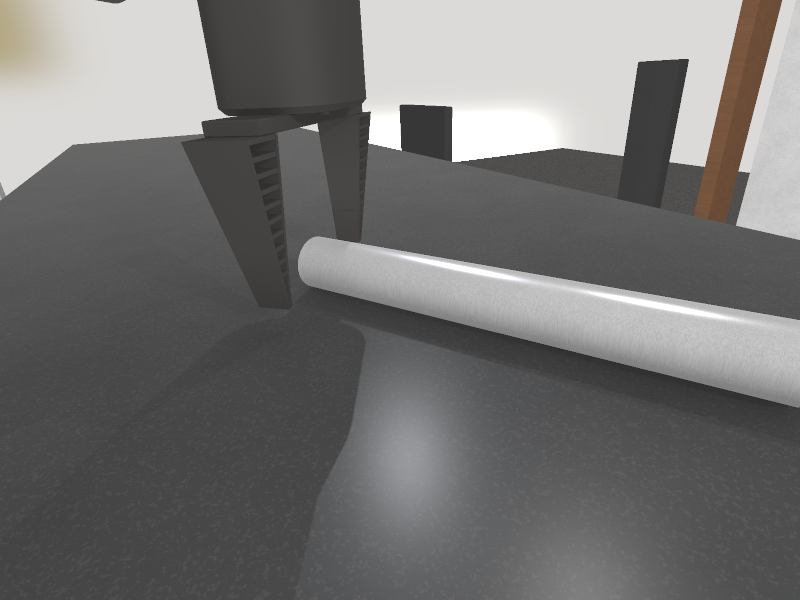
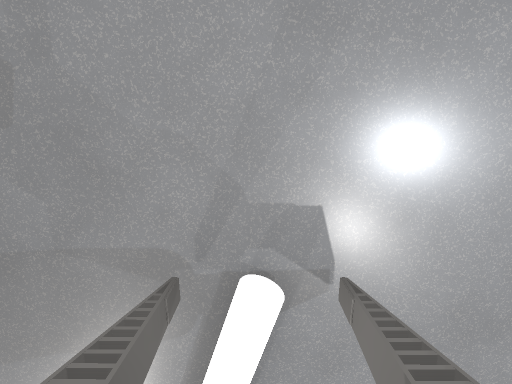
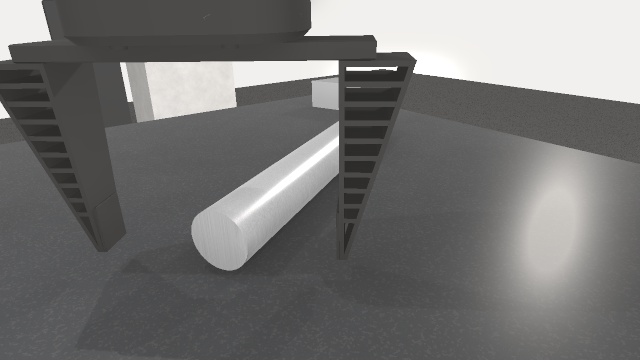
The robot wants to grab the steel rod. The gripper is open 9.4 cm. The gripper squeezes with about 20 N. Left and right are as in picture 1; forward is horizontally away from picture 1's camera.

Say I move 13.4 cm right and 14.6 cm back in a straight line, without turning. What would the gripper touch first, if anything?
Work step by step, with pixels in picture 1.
Path of the gripper's tip: (318, 268) to (733, 448)
Height above the table: 1.1 cm to 1.1 cm
After 11.0 cm, a finger hits the steel rod at (470, 281).
Answer: The steel rod
